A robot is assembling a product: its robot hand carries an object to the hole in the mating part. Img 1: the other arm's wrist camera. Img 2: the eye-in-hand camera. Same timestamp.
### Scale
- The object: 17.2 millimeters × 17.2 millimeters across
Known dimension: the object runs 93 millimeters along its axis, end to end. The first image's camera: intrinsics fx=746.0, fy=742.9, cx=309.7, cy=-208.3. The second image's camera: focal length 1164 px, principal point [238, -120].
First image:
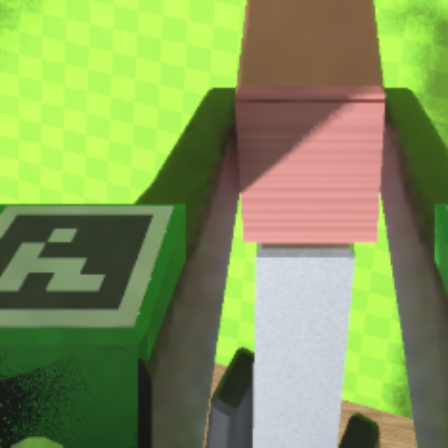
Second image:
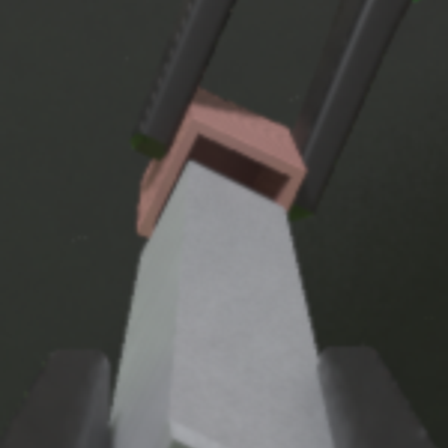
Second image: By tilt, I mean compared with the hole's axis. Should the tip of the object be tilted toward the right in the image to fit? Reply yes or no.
no
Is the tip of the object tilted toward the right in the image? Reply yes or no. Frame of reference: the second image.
yes
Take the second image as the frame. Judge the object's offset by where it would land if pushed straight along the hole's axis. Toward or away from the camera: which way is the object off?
Away from the camera
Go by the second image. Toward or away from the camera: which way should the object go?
Toward the camera
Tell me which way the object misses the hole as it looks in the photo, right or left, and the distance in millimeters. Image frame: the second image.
Left, 2.1 millimeters
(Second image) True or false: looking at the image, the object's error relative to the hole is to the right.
False
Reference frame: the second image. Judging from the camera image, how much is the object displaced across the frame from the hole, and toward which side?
2.1 mm toward the left
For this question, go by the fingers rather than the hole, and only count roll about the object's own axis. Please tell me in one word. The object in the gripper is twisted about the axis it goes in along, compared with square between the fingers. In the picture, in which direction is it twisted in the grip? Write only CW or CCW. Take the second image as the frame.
CW
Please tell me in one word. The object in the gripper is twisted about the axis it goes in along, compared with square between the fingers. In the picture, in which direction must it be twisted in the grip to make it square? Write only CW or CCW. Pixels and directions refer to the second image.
CCW
